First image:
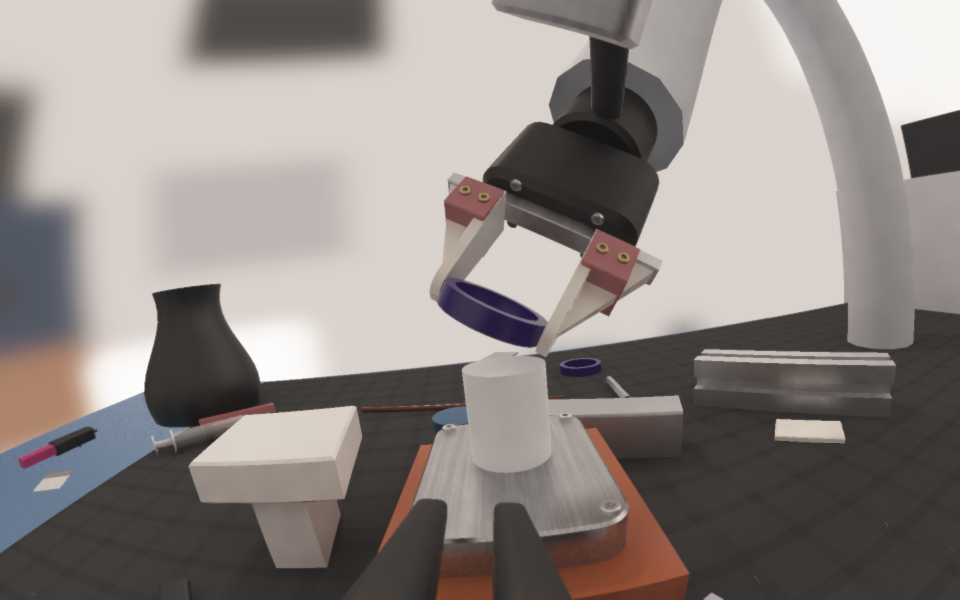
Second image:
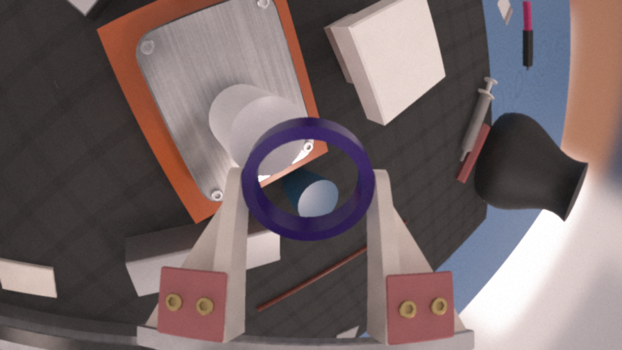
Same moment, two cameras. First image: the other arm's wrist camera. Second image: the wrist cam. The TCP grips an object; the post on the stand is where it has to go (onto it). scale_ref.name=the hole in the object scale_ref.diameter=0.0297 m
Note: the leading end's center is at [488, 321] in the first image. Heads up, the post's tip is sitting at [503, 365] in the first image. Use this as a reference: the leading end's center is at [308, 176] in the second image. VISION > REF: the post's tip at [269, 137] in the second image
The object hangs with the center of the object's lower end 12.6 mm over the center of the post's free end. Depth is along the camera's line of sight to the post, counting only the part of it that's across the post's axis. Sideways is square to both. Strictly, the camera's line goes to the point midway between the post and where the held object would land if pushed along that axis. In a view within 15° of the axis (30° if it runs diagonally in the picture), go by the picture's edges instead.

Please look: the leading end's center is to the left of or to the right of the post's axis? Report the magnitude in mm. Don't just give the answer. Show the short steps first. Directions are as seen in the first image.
Leading end at [488, 321], post at [503, 365]
Gap along the axis ≈ 12.6 mm
Pushed straight on, it lands at [491, 358]
Its miss has a component of 10.9 px to the left
Scale that way ≈ 3.11 px/mm
Offset = 10.9 / 3.11 = 3.5 mm
Final answer: Left, 3.5 mm
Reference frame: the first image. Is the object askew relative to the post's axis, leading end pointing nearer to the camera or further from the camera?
Further
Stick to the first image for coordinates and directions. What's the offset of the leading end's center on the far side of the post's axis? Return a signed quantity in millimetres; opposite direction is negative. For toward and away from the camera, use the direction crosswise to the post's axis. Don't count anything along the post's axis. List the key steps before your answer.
The first image: leading end at [488, 321], post at [503, 365]
The second image: leading end at [308, 176], post at [269, 137]
Let g be the gap along the axis, d the offset away from the first image's camera, and s the offset to the right in the first image
s ≈ -3.5 mm
In the first image it looks 14.8 mm out along the axis: 0.97 g + 0.23 d = 14.8
In the second image it looks 15.9 mm out along the axis: 0.47 g + 0.77 d - 0.44 s = 15.9
Solving: g = 12.7 mm, d = 10.9 mm
Final answer: +10.9
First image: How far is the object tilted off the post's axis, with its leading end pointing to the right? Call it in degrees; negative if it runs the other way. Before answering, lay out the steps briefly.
Leading end at [488, 321]
10 mm back along its center line: [500, 294]
If it were straight, that would be at [484, 291]
The difference has a component of 14.8 px to the right
At about 3.05 px/mm, that's 14.8 / 3.05 = 4.9 mm
Its tail end leans asin(4.9 / 10) = 29° that way, so its leading end points to the left
Final answer: -29
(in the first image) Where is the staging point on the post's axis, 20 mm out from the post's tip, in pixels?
[497, 301]
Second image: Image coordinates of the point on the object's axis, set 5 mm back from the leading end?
[308, 185]
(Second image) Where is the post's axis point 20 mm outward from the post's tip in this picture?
[299, 159]
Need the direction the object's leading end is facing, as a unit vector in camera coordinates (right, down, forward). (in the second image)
[0.00, -0.48, 0.88]
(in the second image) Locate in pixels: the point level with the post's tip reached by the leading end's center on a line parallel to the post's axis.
[289, 161]
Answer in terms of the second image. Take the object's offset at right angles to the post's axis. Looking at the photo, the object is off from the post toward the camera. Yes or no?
No
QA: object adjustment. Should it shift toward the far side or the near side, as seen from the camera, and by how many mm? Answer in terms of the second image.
Near side, 11.4 mm
